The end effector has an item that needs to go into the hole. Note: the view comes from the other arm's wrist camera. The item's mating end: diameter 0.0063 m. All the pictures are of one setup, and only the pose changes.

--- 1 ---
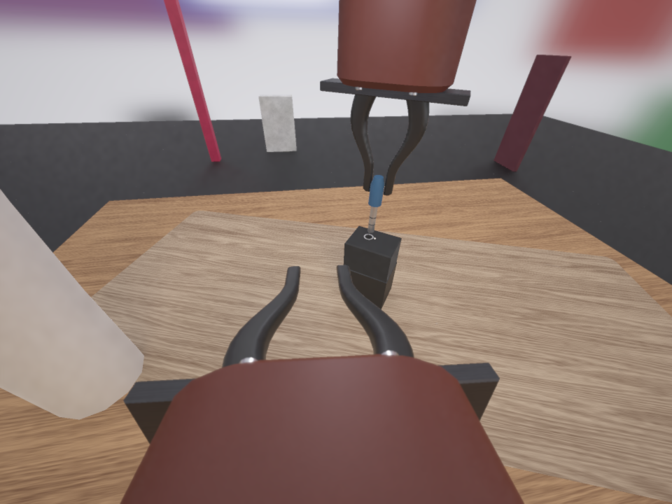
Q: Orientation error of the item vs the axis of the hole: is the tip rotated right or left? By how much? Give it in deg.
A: 1° left
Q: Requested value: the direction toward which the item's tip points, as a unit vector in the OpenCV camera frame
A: [-0.03, 0.77, 0.64]
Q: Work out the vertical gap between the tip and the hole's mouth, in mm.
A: 6

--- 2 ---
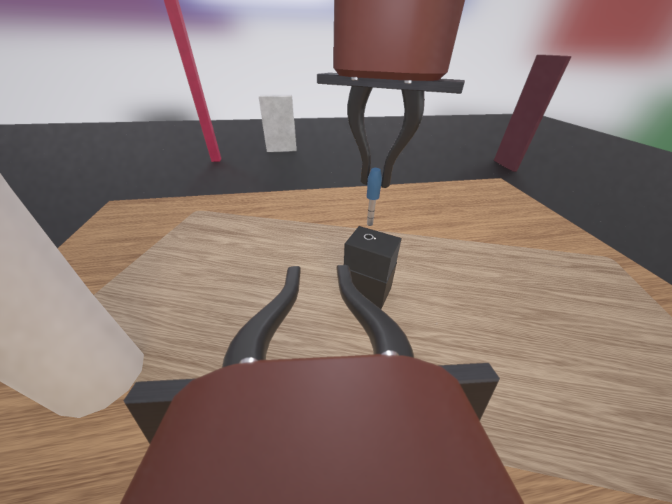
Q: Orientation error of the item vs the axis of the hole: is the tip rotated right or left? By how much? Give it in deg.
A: 0°
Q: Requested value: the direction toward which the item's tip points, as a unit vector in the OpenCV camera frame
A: [-0.01, 0.76, 0.65]
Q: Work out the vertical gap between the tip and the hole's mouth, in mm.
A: 10

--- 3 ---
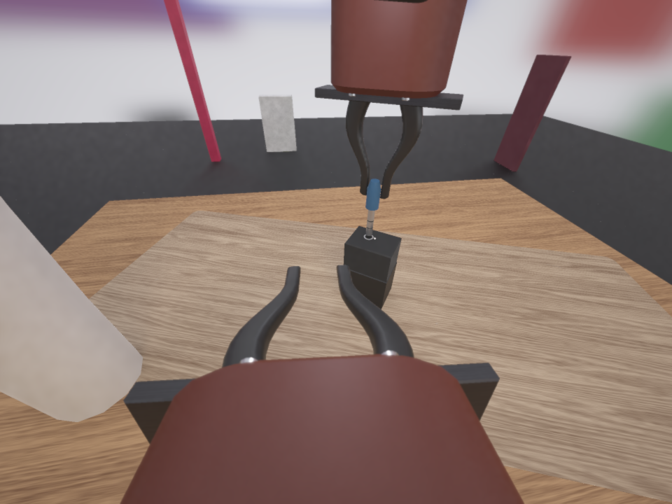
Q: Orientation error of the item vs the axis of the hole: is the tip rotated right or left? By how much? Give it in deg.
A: 0°
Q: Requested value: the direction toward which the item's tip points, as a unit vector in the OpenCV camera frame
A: [-0.01, 0.77, 0.63]
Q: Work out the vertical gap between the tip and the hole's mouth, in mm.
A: 2

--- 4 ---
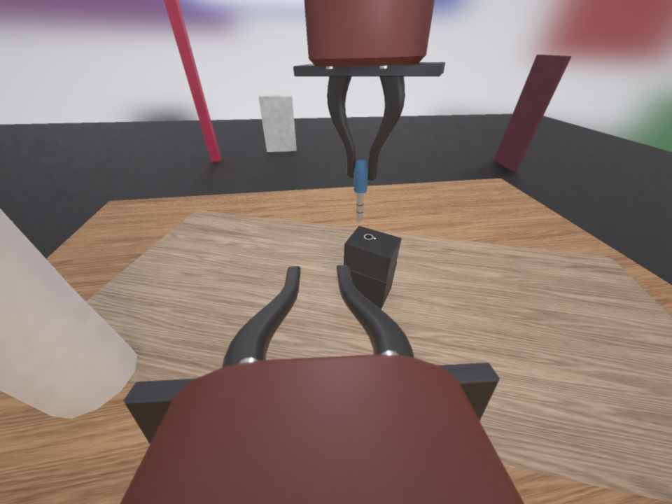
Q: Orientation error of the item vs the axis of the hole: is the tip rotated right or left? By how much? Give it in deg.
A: 3° right
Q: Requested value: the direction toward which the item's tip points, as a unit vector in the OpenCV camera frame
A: [0.03, 0.78, 0.62]
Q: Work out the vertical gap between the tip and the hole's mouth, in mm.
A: 17

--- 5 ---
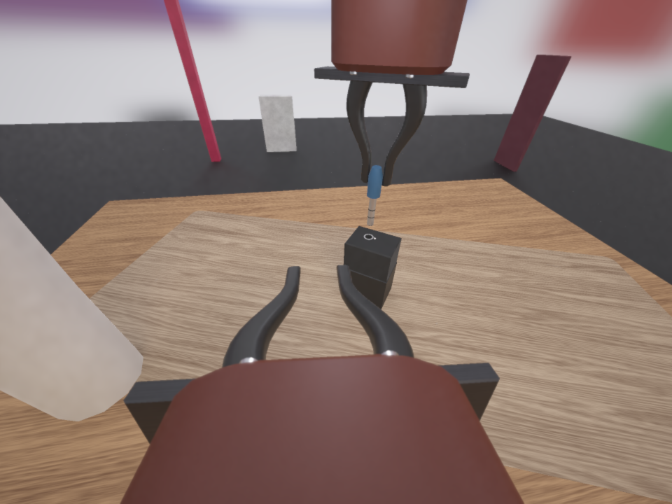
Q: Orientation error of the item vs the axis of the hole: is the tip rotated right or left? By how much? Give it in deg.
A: 0°
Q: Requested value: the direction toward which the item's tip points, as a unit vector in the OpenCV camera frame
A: [-0.01, 0.77, 0.63]
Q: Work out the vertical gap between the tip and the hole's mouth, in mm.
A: 14

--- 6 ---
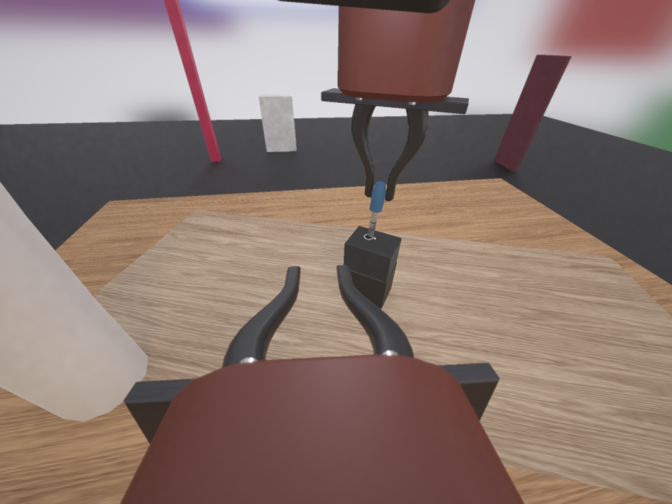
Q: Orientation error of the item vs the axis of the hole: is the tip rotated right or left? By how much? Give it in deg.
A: 3° left
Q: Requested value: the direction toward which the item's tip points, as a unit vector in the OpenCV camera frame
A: [-0.07, 0.75, 0.65]
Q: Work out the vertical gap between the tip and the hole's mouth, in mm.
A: 0

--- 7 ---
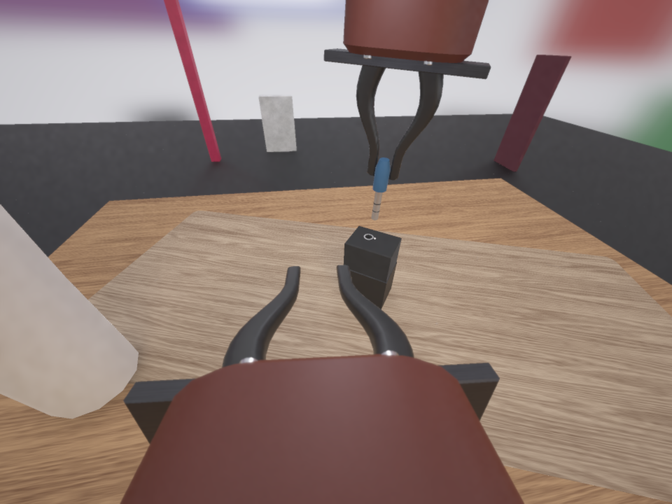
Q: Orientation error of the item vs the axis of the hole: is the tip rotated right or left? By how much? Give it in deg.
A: 2° left
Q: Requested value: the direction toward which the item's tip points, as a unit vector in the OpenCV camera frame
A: [-0.04, 0.74, 0.67]
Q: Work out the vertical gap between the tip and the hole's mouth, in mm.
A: 22

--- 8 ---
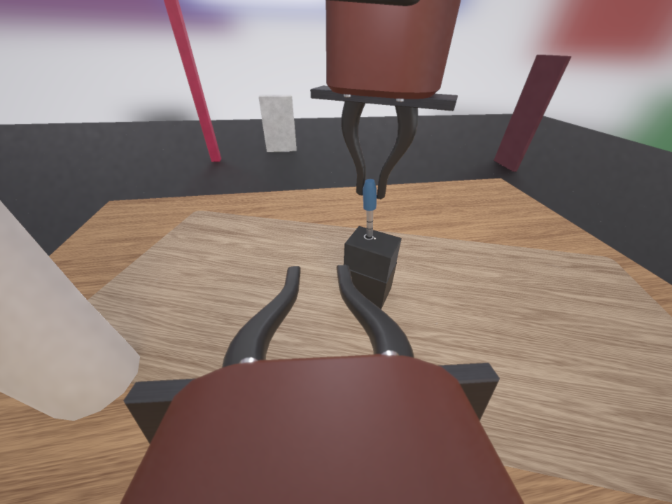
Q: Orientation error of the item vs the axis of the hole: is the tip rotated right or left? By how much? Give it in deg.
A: 6° right
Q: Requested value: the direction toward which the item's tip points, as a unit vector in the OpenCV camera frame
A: [0.08, 0.79, 0.61]
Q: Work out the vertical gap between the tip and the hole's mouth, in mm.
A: 2
